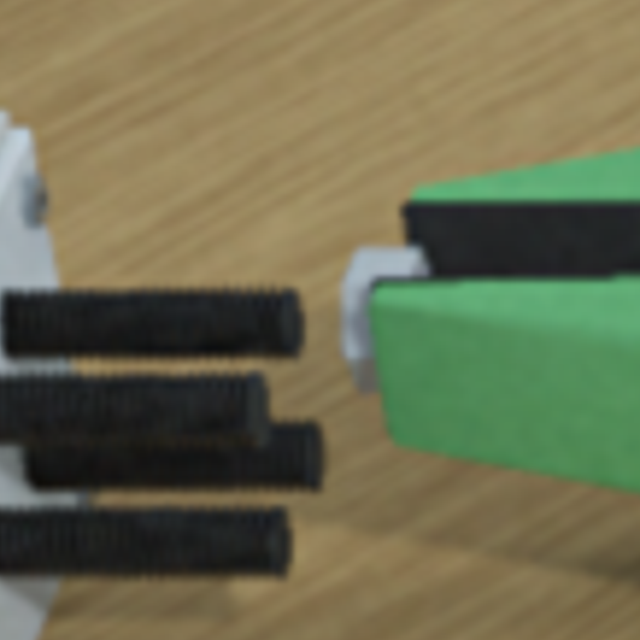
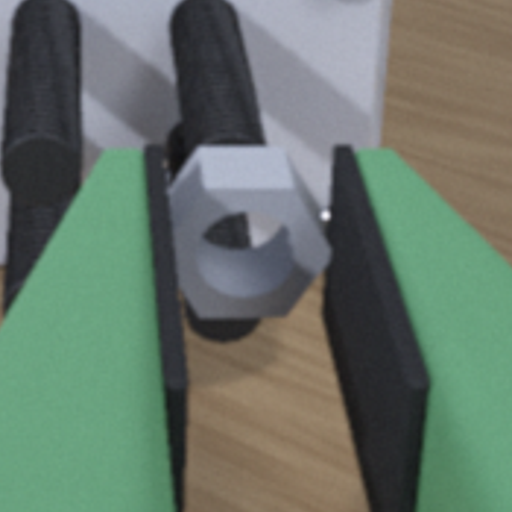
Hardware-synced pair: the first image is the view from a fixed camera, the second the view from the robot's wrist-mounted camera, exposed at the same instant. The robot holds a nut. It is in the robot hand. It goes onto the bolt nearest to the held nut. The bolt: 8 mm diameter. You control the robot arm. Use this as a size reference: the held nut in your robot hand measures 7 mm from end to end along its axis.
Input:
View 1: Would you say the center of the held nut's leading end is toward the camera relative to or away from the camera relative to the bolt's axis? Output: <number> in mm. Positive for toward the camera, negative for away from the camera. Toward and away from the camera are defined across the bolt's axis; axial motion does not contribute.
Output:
0
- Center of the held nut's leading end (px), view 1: [357, 322]
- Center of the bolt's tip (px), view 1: [296, 323]
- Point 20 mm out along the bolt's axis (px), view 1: [485, 323]
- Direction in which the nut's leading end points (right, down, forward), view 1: [-0.99, -0.02, 0.12]
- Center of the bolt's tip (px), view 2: [230, 171]
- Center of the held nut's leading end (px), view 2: [238, 209]
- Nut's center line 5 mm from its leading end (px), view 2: [244, 242]
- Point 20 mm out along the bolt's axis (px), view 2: [255, 306]
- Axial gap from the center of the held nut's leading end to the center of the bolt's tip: 6 mm
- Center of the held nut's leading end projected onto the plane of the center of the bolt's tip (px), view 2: [230, 170]
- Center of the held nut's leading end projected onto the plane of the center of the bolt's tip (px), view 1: [296, 322]
